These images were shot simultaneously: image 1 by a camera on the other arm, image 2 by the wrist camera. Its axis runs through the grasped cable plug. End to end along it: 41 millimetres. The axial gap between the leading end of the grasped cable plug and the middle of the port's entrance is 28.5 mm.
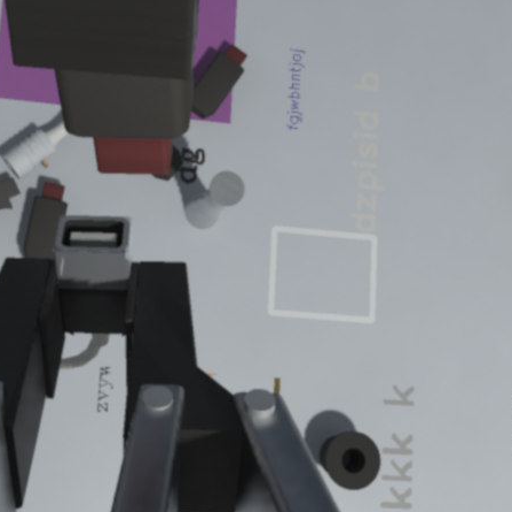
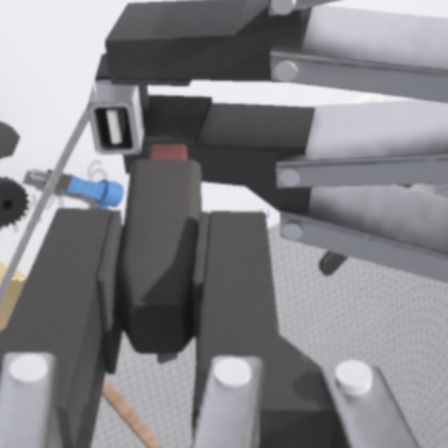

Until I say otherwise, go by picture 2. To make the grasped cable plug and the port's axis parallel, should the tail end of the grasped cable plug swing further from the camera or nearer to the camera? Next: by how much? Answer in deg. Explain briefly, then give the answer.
If it were straight, the grasped cable plug would be seen about 35° from end-on
It's seen about 38° from end-on
Its tail end leans 38 - 35 = 3° further from the camera, so its tip points nearer to the camera
Answer: 3° nearer
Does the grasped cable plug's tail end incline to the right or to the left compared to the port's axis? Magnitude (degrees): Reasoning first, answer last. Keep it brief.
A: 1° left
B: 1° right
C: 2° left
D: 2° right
Tip at (169, 165)
30 mm back along its center line: (161, 280)
If it were straight, that would be at (155, 272)
The difference has a component of 7.5 px to the right
At about 6.28 px/mm, that's 7.5 / 6.28 = 1.2 mm
Its tail end leans asin(1.2 / 30) = 2° that way, so its tip points to the left
Answer: D
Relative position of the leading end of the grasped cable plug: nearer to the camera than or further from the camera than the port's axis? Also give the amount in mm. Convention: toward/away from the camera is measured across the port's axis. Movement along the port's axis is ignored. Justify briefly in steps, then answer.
Picture 2: tip at (169, 165), port at (113, 128)
Picture 1: tip at (135, 160), port at (93, 233)
Let g be the gap along the axis, d the offset away from picture 2's camera, and s the offset to the right in picture 2
s ≈ 12.1 mm
In picture 2 it looks 4.3 mm out along the axis: 0.55 g + 0.84 d - 0.04 s = 4.3
In picture 1 it looks 6.8 mm across the axis (right is positive): -0.91 d - 0.41 s = 6.8
Solving: g = 28.4 mm, d = -12.9 mm
Answer: 12.9 mm nearer
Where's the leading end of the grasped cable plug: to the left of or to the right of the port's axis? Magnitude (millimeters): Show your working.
Tip at (169, 165), port at (113, 128)
Gap along the axis ≈ 28.5 mm
Pushed straight in, it lands at (180, 88)
Its miss has a component of 57.7 px to the right
Scale that way ≈ 4.78 px/mm
Offset = 57.7 / 4.78 = 12.1 mm
Answer: 12.1 mm right
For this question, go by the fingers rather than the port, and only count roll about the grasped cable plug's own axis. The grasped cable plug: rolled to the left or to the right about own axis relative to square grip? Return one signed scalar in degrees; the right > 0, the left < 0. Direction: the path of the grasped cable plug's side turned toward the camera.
0
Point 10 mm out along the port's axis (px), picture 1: (90, 190)
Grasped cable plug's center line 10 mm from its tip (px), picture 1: (129, 102)
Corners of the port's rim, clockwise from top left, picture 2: (93, 107), (127, 106), (134, 149), (100, 150)
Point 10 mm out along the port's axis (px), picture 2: (107, 154)
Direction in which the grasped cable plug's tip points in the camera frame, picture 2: [-0.02, -0.63, 0.77]
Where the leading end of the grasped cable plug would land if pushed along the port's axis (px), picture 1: (138, 296)
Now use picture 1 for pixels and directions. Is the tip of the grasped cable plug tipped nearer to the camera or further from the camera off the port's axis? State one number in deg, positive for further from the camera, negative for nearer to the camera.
+1
